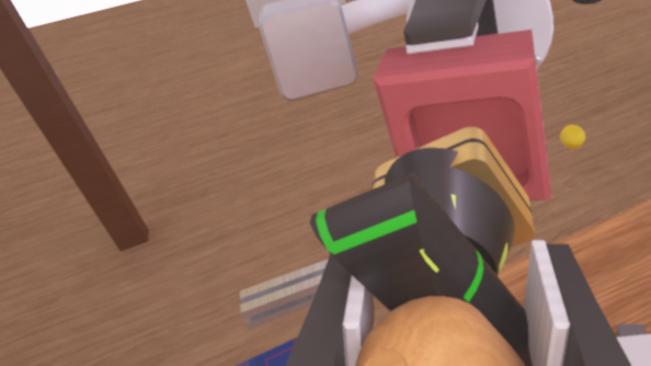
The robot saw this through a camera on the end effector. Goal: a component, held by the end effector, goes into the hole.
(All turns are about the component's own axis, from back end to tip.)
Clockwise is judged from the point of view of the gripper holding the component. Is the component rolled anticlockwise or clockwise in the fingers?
anticlockwise

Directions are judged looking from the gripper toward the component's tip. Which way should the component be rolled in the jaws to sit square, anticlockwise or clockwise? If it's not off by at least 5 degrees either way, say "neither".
clockwise

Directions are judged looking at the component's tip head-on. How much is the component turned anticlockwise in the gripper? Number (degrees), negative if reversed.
-32

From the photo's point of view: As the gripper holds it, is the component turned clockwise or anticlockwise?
anticlockwise
